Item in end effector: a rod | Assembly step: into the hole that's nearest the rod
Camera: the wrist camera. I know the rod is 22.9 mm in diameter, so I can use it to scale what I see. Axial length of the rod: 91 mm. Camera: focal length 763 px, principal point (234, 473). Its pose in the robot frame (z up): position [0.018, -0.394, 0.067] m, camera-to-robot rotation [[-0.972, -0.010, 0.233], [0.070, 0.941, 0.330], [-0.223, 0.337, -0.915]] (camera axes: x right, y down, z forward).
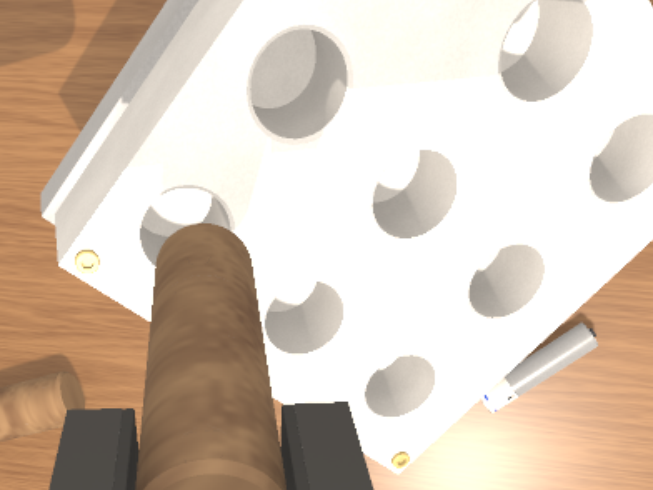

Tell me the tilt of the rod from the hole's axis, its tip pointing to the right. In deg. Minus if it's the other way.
8
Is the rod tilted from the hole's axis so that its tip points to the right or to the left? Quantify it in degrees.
Right, 8°
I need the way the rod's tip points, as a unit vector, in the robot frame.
[0.23, -0.33, -0.92]
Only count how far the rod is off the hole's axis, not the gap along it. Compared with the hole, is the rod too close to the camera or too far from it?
Too close
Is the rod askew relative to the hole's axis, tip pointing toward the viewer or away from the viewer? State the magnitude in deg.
Away, 5°
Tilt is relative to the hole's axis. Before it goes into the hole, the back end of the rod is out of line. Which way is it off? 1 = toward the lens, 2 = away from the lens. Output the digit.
1
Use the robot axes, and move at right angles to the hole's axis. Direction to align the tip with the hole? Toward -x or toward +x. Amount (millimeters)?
+x, 0.5 mm
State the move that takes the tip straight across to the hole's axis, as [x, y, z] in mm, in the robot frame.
[0.5, 4.0, -1.5]
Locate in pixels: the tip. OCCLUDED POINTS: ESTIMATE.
(204, 268)
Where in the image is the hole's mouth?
(186, 235)
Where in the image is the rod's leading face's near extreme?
(189, 229)
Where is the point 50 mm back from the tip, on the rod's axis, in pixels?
(207, 379)
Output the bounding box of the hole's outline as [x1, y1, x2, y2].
[140, 189, 231, 278]
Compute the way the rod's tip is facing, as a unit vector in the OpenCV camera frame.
[-0.04, -0.62, 0.78]
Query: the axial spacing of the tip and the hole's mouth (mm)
29.3 mm
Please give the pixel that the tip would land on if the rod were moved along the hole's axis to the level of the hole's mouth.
(185, 220)
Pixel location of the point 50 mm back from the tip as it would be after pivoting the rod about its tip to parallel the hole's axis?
(249, 384)
